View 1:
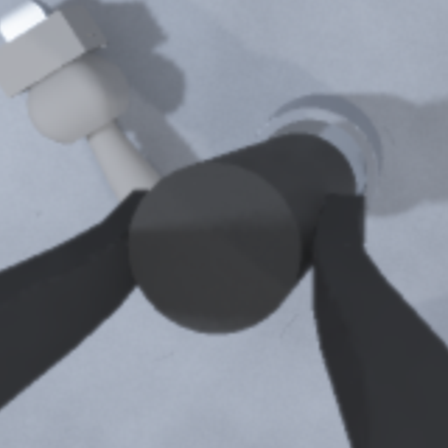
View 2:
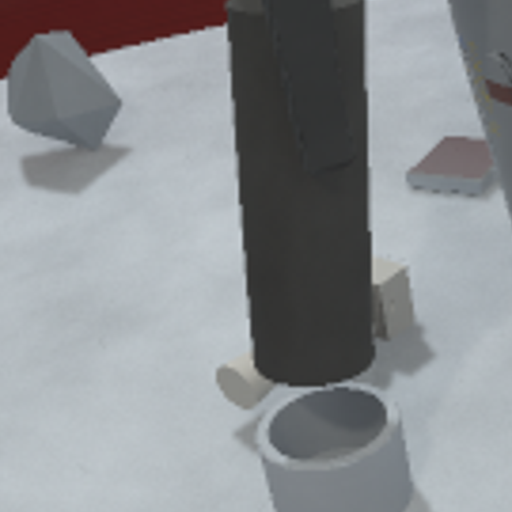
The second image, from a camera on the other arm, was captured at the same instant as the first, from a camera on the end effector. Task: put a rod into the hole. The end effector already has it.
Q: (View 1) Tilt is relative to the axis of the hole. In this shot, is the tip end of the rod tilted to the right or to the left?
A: It's tilted to the right.
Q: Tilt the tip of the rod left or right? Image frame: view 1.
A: Left
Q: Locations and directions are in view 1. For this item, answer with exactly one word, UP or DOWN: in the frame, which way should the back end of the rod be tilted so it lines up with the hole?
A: DOWN
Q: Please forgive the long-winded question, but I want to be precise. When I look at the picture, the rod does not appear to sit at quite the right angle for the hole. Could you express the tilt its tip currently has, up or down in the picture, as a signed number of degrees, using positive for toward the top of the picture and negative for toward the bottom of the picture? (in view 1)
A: -7.8°
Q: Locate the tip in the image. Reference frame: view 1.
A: (299, 190)
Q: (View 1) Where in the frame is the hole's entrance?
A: (311, 174)
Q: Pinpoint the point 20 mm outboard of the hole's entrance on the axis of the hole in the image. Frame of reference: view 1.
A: (299, 198)
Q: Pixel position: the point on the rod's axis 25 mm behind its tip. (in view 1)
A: (276, 206)
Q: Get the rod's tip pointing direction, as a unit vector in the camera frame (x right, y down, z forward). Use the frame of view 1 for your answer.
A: [0.04, -0.12, 0.99]
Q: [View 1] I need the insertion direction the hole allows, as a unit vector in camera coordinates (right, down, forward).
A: [0.00, -0.25, 0.97]
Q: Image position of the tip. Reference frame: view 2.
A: (314, 356)
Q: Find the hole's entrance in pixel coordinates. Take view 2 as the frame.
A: (327, 423)
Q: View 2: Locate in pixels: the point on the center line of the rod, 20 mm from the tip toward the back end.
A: (308, 262)
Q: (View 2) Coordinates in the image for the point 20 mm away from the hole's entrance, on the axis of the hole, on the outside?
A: (309, 338)
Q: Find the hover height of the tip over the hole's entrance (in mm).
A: 15.3
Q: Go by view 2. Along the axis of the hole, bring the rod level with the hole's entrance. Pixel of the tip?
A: (327, 420)
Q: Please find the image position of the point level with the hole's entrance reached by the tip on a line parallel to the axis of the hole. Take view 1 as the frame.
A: (307, 173)
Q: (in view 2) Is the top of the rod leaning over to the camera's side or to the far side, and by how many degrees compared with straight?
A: To the far side, 3.4 degrees.
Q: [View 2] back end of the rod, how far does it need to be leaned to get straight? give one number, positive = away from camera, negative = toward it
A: -3.4°
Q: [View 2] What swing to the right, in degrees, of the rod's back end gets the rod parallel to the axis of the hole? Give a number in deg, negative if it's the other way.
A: -7.4
